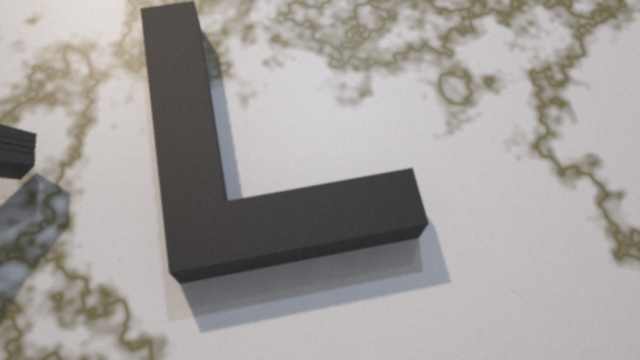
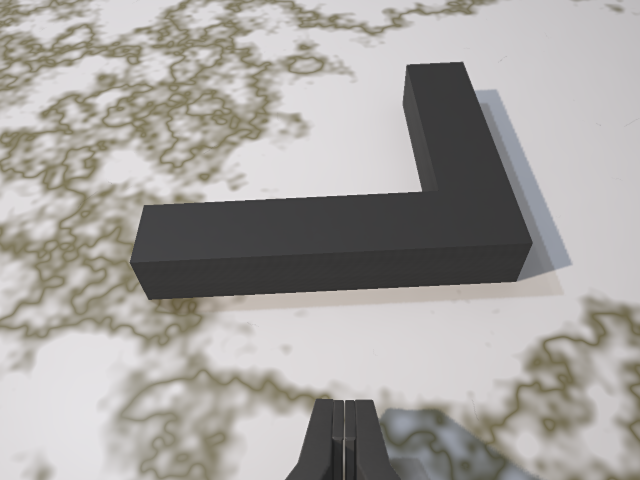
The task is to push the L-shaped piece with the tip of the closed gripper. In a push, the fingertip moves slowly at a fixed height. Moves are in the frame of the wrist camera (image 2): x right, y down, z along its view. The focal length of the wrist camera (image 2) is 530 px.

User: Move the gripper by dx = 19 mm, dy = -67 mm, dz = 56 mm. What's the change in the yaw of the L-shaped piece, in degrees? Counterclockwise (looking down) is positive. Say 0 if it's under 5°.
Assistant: 0
